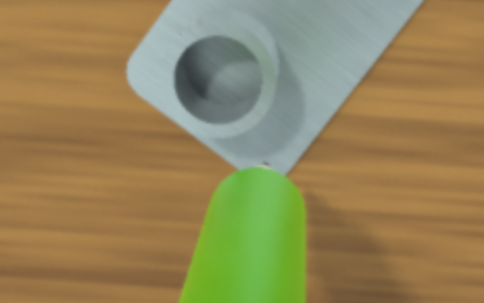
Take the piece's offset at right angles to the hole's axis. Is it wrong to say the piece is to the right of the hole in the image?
No
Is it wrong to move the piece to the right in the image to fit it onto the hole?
Yes
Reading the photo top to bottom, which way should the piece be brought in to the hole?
Toward the top
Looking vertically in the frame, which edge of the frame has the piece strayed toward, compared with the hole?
The bottom edge
